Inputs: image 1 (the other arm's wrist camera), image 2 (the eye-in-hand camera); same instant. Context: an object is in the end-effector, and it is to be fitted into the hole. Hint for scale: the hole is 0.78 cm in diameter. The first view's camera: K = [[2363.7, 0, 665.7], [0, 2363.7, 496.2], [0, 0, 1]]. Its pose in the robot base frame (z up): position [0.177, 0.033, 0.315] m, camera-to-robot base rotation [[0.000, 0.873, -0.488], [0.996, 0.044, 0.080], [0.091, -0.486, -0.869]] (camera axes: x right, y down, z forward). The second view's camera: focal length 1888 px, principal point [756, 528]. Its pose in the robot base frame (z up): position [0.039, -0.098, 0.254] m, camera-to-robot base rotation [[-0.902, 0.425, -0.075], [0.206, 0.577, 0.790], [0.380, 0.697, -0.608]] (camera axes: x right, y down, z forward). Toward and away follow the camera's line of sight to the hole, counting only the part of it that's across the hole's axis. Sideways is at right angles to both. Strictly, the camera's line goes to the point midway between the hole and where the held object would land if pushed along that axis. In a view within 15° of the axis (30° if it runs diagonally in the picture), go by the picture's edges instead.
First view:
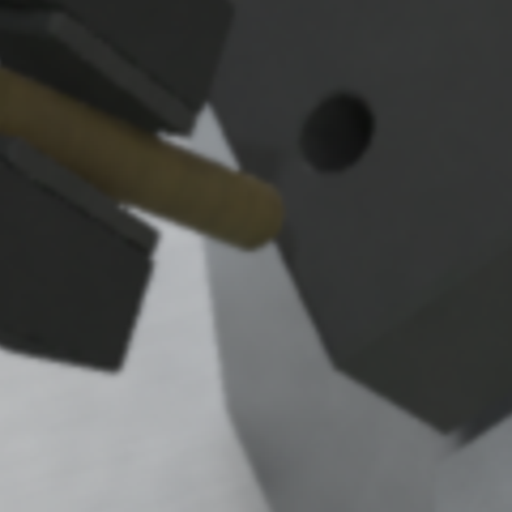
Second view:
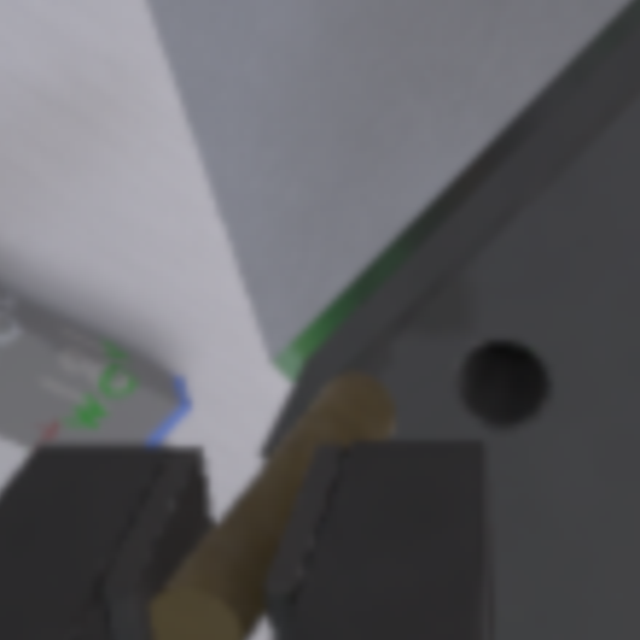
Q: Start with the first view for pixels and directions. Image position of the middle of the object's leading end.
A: [252, 216]
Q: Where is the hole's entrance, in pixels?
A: [333, 131]
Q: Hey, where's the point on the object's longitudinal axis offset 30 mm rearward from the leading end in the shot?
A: [35, 127]
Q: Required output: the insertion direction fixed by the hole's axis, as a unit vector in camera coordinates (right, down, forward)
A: [0.37, 0.25, 0.89]
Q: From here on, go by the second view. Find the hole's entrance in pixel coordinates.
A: [502, 384]
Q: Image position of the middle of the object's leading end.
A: [358, 410]
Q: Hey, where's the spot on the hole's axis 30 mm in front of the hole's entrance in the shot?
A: [467, 540]
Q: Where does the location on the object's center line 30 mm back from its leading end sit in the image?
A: [231, 581]
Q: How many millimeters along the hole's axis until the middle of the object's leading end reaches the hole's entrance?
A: 7.0 mm
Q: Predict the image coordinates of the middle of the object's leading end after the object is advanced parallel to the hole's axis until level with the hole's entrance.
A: [370, 378]
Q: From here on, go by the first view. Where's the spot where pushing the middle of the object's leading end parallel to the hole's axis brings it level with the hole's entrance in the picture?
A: [293, 243]
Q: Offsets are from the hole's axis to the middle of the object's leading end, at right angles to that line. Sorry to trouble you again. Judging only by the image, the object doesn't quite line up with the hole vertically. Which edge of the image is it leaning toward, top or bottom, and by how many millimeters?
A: Bottom, 10.4 mm
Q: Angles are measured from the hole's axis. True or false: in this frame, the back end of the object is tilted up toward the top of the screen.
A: False
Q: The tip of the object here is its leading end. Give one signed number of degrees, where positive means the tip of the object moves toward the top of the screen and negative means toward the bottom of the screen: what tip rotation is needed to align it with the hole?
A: -7
